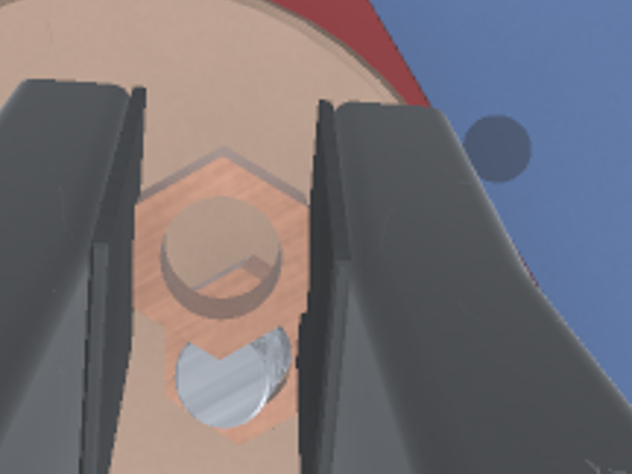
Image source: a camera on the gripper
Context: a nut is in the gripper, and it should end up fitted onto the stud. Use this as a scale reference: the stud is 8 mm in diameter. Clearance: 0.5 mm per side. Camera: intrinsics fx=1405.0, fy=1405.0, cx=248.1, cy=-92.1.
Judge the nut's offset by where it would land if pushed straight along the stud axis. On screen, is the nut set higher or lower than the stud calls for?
higher

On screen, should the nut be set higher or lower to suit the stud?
lower

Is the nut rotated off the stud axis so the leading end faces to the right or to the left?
Left

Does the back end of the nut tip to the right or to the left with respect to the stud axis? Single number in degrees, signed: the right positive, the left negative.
11

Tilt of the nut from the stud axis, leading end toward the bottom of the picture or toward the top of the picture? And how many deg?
Up, 2 deg

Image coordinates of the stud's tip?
(221, 379)

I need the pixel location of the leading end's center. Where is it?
(222, 240)

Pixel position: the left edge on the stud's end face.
(174, 376)

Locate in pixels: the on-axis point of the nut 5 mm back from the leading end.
(221, 252)

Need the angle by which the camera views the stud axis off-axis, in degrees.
18 deg

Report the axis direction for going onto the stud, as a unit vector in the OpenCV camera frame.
[0.18, 0.07, 0.98]

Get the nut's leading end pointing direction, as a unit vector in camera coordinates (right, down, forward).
[0.00, 0.04, 1.00]

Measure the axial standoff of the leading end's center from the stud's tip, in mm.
2.3 mm

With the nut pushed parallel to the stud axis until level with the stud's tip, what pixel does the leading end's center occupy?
(228, 235)

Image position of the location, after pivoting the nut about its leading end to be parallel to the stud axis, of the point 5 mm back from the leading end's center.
(209, 250)
